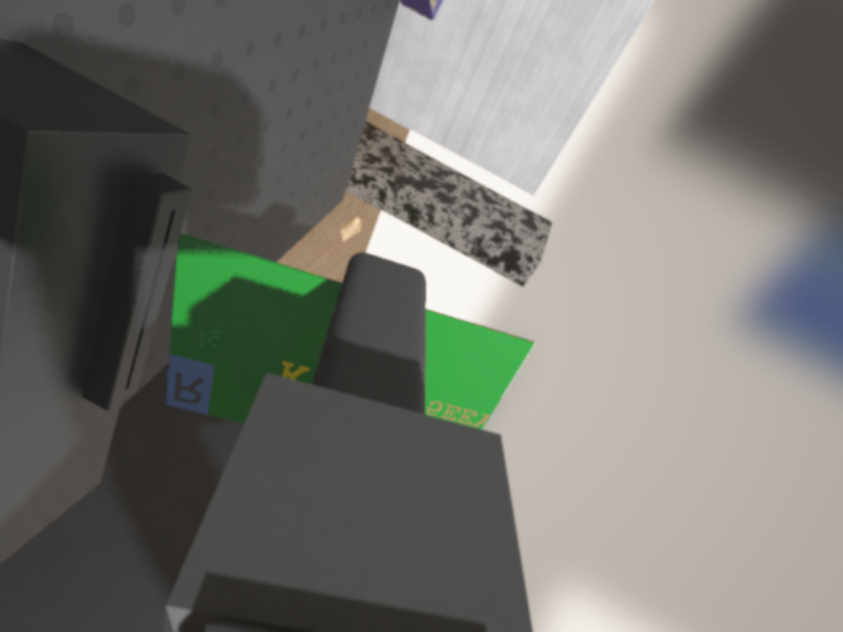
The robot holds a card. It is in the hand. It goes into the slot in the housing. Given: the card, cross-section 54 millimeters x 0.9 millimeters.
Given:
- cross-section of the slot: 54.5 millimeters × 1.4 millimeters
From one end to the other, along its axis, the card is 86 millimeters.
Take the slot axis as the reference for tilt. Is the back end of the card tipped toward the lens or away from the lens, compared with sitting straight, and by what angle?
Away from the lens, 8°
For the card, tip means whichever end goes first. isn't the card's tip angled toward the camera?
yes
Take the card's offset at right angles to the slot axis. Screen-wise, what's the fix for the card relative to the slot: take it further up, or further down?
Take it further up on the screen.
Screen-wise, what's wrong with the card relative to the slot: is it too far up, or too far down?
It's too far down on the screen.
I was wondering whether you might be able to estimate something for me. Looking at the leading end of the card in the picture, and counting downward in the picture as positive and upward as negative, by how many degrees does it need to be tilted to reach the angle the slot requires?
-14°
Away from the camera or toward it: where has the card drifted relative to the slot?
Toward it
